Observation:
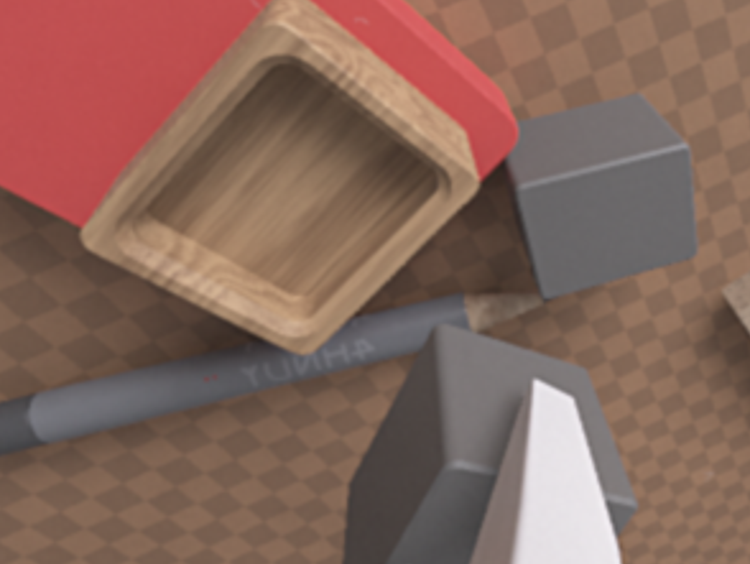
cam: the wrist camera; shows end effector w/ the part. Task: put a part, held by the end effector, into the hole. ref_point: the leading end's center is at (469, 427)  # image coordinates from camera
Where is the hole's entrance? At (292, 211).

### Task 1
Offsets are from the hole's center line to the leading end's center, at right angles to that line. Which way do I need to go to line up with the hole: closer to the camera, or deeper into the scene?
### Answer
Closer to the camera.
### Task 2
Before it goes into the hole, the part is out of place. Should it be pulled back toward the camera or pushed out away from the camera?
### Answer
Pulled back
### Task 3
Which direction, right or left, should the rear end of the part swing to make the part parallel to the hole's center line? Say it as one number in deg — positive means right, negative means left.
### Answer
1.5
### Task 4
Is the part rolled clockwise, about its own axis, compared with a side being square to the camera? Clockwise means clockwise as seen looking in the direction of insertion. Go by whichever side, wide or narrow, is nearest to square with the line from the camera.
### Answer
Yes
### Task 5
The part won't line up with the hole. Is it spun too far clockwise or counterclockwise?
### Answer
It's spun 16.4° too far counterclockwise.
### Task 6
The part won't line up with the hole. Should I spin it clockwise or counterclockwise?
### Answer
Spin it 16.4° clockwise.
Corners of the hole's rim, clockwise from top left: (281, 57), (449, 185), (301, 334), (118, 239)
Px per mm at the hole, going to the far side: 5.2
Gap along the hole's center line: 25 mm
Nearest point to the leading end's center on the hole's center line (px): (276, 295)
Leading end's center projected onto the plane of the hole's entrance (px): (455, 339)
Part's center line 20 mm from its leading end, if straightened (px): (483, 520)
